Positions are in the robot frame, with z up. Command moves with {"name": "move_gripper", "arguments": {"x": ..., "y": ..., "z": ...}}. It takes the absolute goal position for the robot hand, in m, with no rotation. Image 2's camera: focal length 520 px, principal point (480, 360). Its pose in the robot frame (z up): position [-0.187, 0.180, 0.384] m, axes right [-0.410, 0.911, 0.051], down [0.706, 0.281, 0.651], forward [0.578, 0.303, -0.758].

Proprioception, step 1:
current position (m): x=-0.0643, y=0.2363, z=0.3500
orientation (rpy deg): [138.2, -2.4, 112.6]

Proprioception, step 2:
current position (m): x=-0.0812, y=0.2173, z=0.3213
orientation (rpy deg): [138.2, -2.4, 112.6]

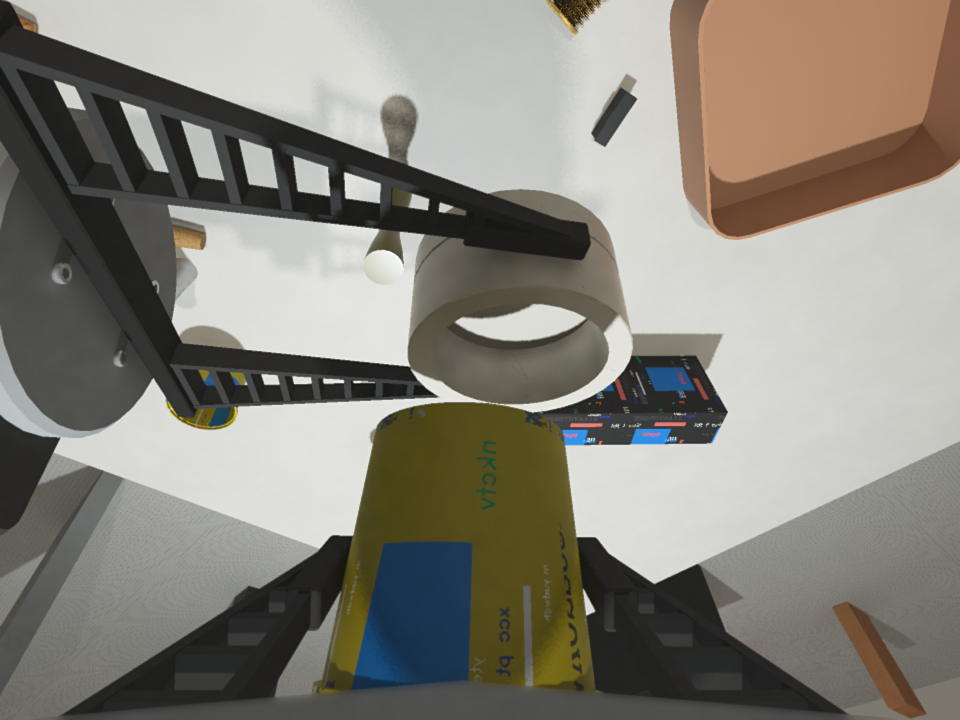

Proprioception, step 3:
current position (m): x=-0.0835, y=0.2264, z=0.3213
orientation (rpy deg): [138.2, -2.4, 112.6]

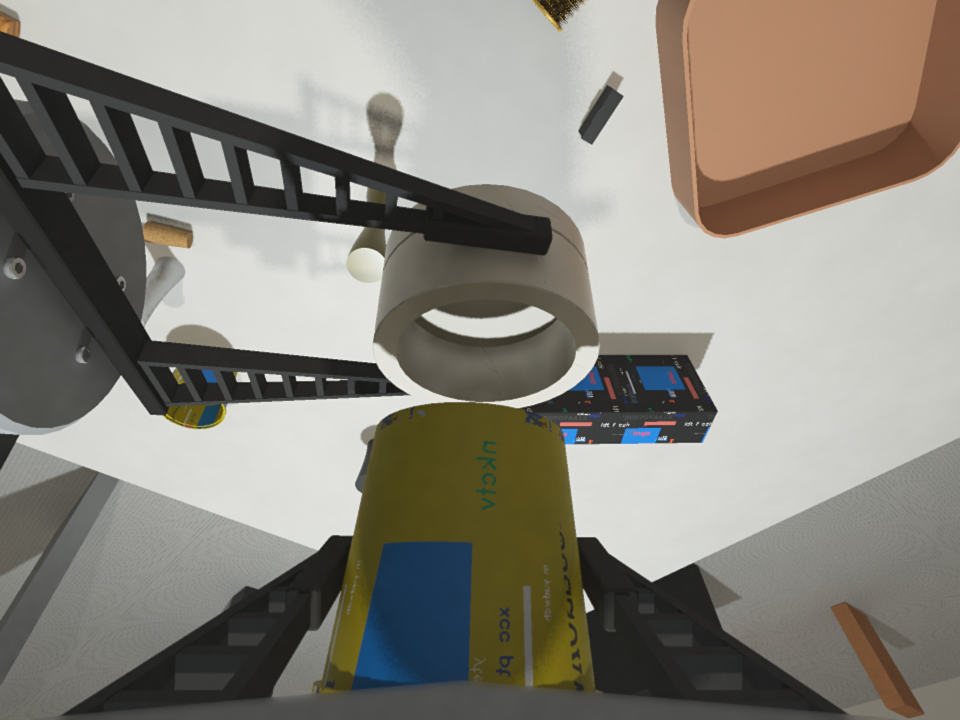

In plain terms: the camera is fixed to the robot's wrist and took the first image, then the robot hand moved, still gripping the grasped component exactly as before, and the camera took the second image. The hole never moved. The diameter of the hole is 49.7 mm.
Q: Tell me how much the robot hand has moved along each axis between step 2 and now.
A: x=-0.0023, y=0.0091, z=0.0000
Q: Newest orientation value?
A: [138.2, -2.4, 112.6]
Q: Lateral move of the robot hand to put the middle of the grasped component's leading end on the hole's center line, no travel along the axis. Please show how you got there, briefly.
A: Now at x=-0.0835, y=0.2264, z=0.3213
Move by x=0.0000, y=0.0046, z=-0.0003
x: -0.0835 + 0.0000 = -0.0835
y: 0.2264 + 0.0046 = 0.2310
z: 0.3213 - 0.0003 = 0.3210
So: {"name": "move_gripper", "arguments": {"x": -0.0835, "y": 0.2310, "z": 0.3210}}
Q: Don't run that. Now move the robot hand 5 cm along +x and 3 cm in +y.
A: {"name": "move_gripper", "arguments": {"x": -0.0335, "y": 0.2564, "z": 0.3213}}
